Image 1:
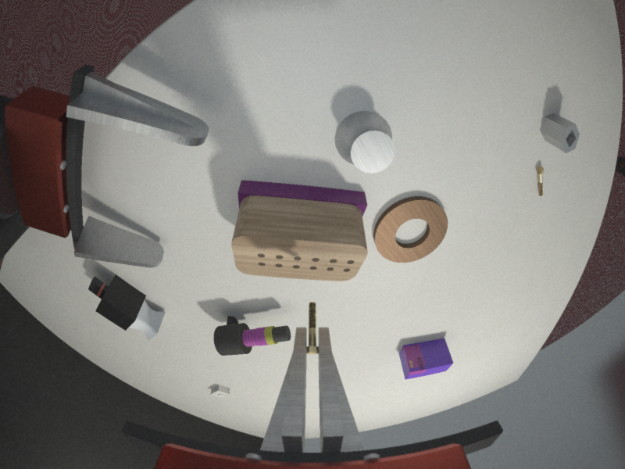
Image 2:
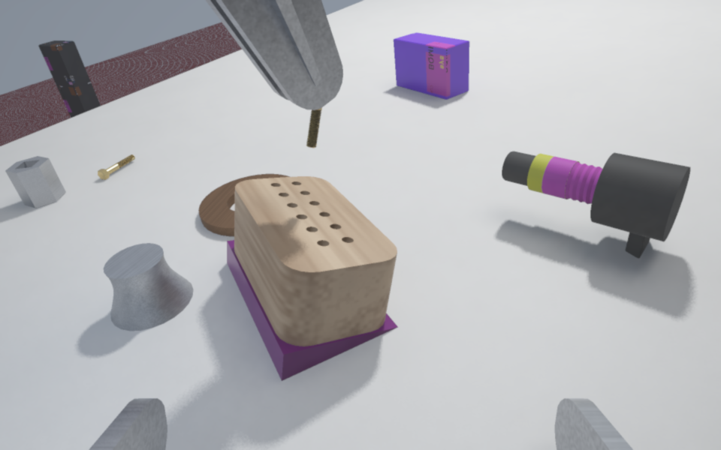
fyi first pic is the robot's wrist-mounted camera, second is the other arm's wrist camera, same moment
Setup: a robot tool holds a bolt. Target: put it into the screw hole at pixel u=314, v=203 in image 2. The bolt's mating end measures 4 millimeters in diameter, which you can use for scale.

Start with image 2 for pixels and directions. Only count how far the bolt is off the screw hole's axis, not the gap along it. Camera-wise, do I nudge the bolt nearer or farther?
farther
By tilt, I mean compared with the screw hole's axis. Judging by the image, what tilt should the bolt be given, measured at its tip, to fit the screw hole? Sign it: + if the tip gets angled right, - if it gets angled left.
3°
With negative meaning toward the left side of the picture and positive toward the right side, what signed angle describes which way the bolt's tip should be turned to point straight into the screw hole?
+3°
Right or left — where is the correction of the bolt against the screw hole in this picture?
Right
